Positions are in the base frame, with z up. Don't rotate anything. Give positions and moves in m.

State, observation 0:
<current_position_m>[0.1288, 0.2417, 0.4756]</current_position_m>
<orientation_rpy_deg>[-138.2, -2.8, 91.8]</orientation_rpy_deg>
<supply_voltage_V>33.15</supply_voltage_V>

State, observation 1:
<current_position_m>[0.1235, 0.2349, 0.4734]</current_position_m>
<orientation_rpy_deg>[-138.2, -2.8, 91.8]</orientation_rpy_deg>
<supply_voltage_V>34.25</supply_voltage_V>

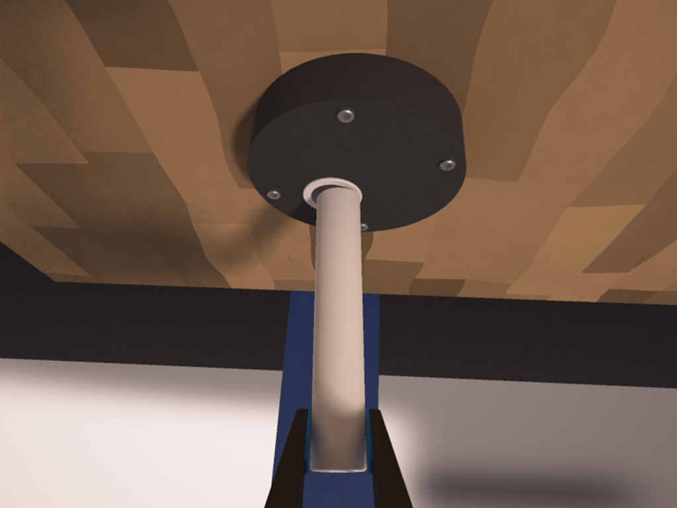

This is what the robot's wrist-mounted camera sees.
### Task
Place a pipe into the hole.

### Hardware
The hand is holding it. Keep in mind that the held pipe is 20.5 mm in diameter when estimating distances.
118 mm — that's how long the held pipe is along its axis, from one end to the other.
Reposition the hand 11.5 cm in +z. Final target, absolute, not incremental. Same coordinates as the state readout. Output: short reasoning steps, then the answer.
Now at [0.1235, 0.2349, 0.4734]
Move by [0.0000, 0.0000, 0.1150]
x: 0.1235 + 0.0000 = 0.1235
y: 0.2349 + 0.0000 = 0.2349
z: 0.4734 + 0.1150 = 0.5884
Answer: [0.1235, 0.2349, 0.5884]

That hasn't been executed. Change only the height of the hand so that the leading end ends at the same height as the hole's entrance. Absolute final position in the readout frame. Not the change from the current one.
[0.1235, 0.2349, 0.4707]
